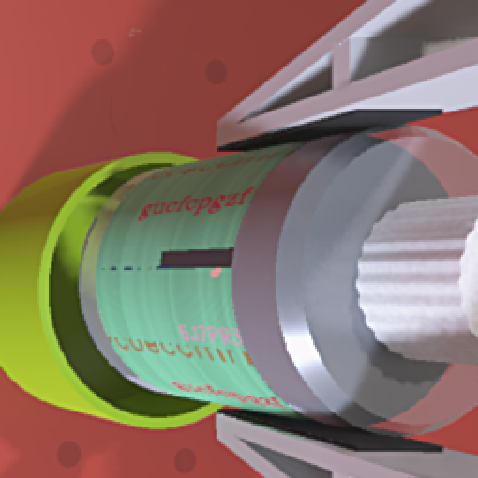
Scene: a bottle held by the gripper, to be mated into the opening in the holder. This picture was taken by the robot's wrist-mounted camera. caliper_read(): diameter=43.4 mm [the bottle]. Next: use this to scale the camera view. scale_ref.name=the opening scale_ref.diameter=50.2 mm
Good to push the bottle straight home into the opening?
Yes. It's lined up and straight, so guide it straight in.
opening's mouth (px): (162, 290)
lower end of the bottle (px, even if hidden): (171, 279)
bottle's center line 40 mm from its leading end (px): (387, 280)
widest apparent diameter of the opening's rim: 254 px
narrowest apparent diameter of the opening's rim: 220 px
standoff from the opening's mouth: 2.1 mm
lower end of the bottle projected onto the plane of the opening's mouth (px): (162, 279)
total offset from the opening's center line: 2.1 mm
